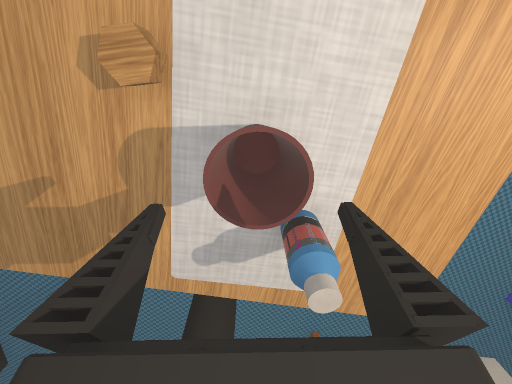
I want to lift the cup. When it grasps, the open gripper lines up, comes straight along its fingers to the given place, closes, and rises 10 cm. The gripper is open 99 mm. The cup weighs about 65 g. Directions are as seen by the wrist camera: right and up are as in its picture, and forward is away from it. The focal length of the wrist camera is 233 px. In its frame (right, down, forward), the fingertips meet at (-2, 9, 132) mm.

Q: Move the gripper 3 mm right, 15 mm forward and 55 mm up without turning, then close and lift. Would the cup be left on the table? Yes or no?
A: Yes
